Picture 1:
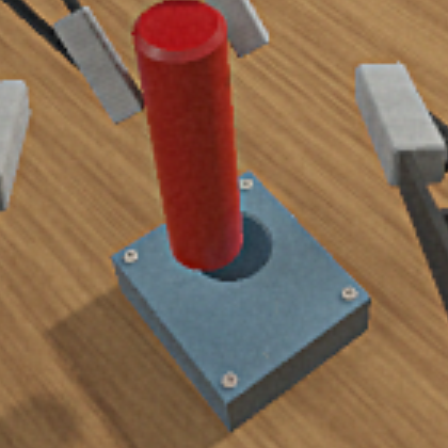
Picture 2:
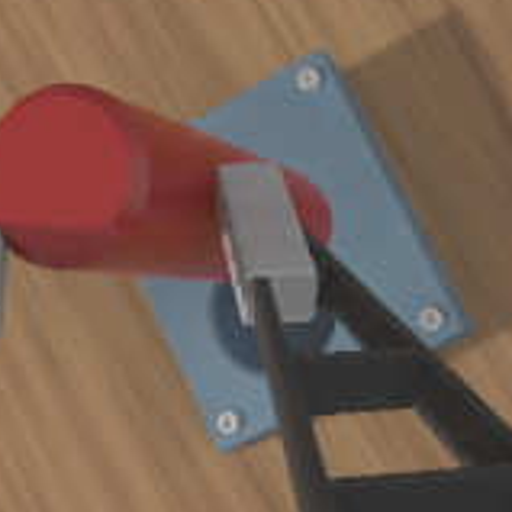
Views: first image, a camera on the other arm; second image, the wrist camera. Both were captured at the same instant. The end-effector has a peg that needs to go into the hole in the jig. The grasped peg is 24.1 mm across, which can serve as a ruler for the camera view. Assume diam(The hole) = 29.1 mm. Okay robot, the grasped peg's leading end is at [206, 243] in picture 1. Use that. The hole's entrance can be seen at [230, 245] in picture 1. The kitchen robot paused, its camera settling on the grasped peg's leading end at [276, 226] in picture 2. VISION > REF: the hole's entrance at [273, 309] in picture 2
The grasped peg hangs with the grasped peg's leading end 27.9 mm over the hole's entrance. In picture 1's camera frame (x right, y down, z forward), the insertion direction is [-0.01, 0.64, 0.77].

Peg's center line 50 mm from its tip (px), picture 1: [194, 145]
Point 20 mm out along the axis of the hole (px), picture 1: [226, 214]
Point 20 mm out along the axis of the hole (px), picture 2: [247, 305]
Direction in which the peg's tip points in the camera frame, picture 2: [0.29, 0.06, 0.96]
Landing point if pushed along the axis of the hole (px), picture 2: [310, 239]
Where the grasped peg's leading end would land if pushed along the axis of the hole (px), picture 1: [213, 286]
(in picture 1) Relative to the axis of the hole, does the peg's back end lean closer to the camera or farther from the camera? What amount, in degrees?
Farther, 1.8°
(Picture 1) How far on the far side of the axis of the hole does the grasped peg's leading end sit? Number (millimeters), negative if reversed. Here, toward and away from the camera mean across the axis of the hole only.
-16.0
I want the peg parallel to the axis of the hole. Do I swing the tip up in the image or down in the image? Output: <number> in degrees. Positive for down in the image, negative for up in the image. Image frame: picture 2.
+2.0
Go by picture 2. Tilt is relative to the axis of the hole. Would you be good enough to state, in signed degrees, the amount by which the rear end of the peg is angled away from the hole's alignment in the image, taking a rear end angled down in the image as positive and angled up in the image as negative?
+2.0°
